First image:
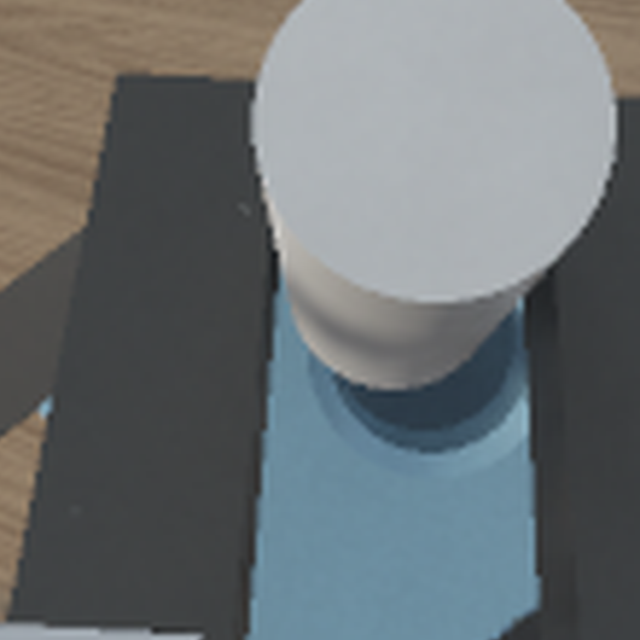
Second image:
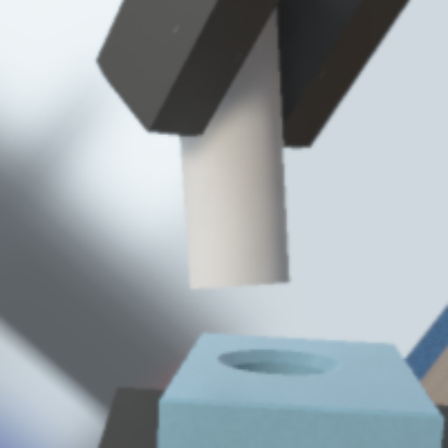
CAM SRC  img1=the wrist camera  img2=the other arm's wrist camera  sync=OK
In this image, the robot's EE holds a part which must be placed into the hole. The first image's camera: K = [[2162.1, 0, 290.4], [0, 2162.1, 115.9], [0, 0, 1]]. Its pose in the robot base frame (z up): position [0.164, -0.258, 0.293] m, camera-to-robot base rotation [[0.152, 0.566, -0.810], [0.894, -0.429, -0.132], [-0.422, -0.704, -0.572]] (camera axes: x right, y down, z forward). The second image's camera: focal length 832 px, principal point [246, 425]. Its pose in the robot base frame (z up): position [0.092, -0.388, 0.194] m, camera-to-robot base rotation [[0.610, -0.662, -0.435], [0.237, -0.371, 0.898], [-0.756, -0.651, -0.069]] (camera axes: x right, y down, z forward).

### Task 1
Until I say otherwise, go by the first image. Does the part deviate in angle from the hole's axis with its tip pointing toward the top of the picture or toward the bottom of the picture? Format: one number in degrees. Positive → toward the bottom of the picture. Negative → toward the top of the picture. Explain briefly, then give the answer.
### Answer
Tip at [392, 283]
50 mm back along its center line: [422, 169]
If it were straight, that would be at [416, 329]
The difference has a component of 159.9 px toward the top of the picture
At about 22.65 px/mm, that's 159.9 / 22.65 = 7.1 mm
Its tail end leans asin(7.1 / 50) = 8° that way, so its tip points toward the bottom of the picture
Final answer: 8
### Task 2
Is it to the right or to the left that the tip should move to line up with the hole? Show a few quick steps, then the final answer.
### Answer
Tip at [392, 283], hole at [431, 354]
Gap along the axis ≈ 10.4 mm
Pushed straight in, it lands at [389, 277]
Its miss has a component of 41.5 px to the left
Scale that way ≈ 13.92 px/mm
Offset = 41.5 / 13.92 = 3.0 mm
Final answer: Right
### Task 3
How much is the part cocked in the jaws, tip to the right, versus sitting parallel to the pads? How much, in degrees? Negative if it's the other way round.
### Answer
0
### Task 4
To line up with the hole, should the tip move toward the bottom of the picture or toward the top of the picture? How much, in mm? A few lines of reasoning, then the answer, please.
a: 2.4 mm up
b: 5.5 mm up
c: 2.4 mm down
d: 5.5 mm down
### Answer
Tip at [392, 283], hole at [431, 354]
Gap along the axis ≈ 10.4 mm
Pushed straight in, it lands at [389, 277]
Its miss has a component of 76.4 px toward the top of the picture
Scale that way ≈ 13.95 px/mm
Offset = 76.4 / 13.95 = 5.5 mm
Final answer: d
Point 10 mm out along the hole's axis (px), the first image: [437, 365]
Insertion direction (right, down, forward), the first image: [0.03, 0.04, 1.00]
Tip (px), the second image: [239, 285]
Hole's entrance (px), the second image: [279, 361]
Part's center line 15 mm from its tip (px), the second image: [233, 175]
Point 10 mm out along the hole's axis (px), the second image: [283, 291]
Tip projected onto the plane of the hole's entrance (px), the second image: [236, 357]
